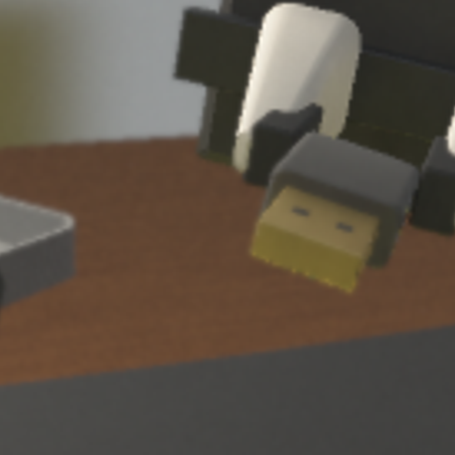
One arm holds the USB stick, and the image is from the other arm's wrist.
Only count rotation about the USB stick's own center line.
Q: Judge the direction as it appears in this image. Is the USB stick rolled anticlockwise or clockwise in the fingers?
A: Clockwise

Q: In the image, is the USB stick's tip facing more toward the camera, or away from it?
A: Toward
